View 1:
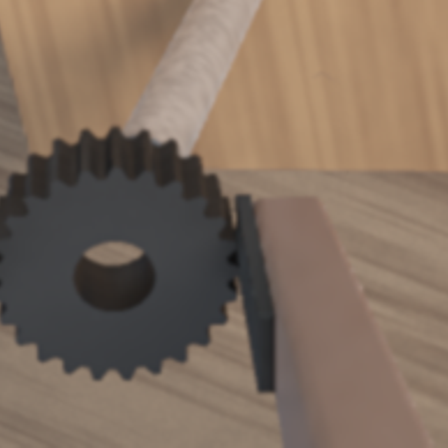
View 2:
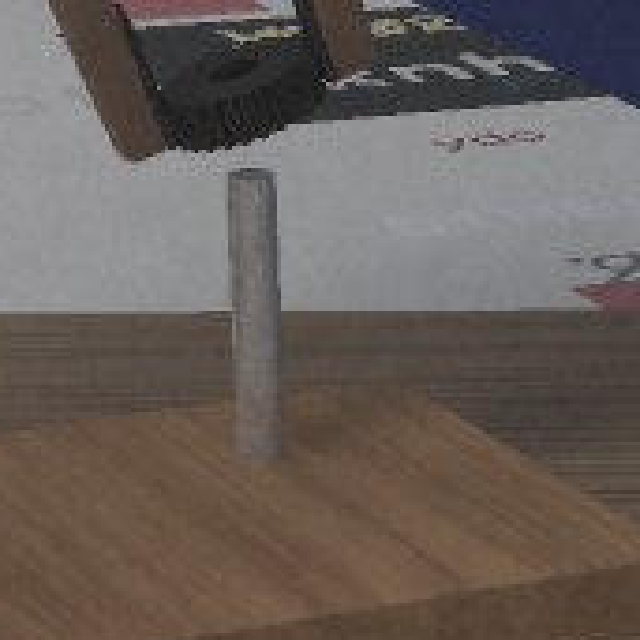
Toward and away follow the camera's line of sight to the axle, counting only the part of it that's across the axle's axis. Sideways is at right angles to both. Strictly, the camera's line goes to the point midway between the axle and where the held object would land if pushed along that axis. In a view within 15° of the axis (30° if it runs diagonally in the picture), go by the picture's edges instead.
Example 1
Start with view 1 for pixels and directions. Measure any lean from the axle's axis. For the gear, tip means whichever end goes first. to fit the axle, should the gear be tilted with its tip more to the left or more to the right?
right
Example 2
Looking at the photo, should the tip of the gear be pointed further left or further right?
It should be pointed further right.
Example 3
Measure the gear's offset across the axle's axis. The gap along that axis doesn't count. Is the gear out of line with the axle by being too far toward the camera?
No
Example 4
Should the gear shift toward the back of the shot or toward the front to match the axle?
Toward the front
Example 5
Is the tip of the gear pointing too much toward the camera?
No
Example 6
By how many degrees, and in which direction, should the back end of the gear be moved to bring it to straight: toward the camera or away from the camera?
10°, away from the camera
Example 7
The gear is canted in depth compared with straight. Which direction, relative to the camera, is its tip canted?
Away from the camera
